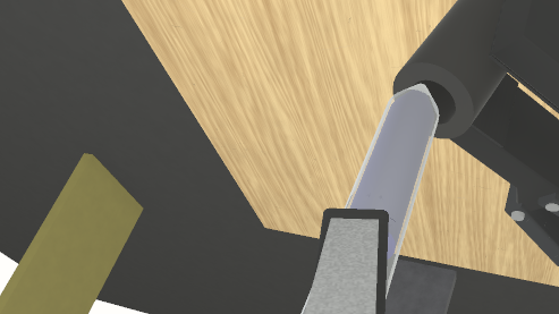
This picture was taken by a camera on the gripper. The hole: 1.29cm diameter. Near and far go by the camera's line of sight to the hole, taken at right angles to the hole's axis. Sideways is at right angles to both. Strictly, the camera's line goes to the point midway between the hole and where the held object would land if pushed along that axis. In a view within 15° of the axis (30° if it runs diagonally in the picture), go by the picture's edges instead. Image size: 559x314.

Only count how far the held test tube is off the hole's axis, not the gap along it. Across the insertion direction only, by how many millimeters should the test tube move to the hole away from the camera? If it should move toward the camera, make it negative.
+7 mm

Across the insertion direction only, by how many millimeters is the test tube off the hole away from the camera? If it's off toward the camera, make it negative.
-7 mm

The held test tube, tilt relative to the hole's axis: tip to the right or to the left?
left

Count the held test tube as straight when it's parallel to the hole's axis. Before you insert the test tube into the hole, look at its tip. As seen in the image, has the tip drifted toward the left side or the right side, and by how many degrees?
The left side, 10 degrees

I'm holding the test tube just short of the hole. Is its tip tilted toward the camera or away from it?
Away from the camera.

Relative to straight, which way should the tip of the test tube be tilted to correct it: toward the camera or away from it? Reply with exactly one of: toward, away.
toward
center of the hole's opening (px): [432, 102]
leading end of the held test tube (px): [420, 89]
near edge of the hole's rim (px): [444, 87]
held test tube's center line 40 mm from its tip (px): [383, 196]
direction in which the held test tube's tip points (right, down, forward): [0.27, -0.73, 0.64]
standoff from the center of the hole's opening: 6 mm
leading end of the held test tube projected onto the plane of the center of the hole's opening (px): [431, 75]
